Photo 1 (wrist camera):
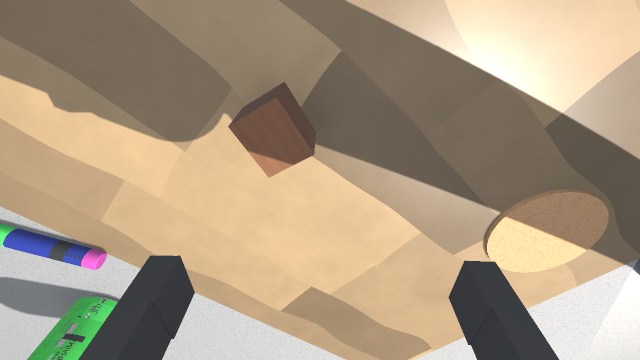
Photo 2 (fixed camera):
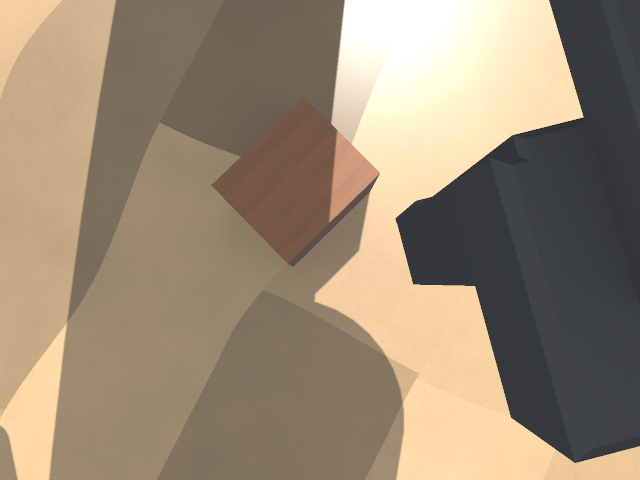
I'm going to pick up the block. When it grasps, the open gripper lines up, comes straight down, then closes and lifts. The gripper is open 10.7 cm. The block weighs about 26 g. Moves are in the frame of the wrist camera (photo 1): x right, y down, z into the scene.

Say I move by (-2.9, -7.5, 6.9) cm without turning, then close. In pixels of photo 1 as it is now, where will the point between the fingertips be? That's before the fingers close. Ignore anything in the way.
(276, 124)

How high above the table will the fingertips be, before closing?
0.7 cm

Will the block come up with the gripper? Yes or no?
Yes

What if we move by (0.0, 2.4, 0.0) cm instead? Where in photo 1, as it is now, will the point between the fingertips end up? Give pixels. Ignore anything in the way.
(321, 338)

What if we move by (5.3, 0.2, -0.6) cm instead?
(460, 287)

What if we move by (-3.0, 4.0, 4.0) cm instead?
(265, 324)

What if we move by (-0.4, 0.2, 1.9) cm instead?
(313, 267)

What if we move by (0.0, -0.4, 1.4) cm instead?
(321, 256)

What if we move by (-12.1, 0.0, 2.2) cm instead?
(69, 260)

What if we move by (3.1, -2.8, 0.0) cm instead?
(397, 206)

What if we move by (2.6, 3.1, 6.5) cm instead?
(361, 290)
